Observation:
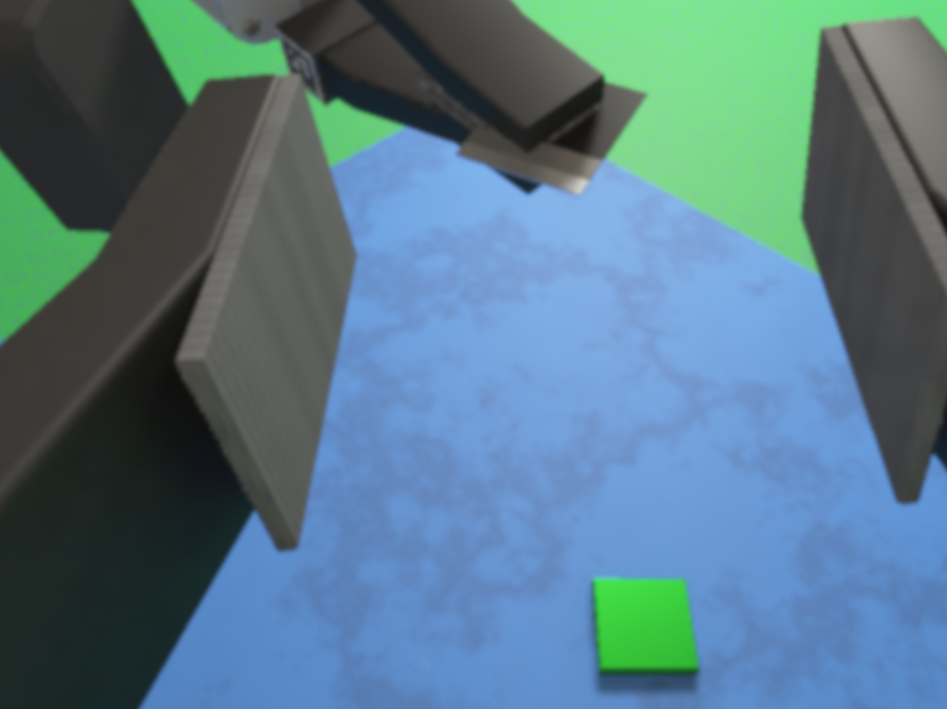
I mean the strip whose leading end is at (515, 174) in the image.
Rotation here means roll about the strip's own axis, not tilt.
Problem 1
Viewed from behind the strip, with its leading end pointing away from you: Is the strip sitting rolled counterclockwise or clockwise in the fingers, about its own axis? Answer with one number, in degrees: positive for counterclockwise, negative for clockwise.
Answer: -5
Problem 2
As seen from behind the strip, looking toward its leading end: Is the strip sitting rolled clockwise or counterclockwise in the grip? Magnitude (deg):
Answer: Clockwise, 5°
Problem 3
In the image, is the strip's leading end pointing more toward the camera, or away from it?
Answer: Toward
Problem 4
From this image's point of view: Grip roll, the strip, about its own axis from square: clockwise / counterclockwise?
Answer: Counterclockwise
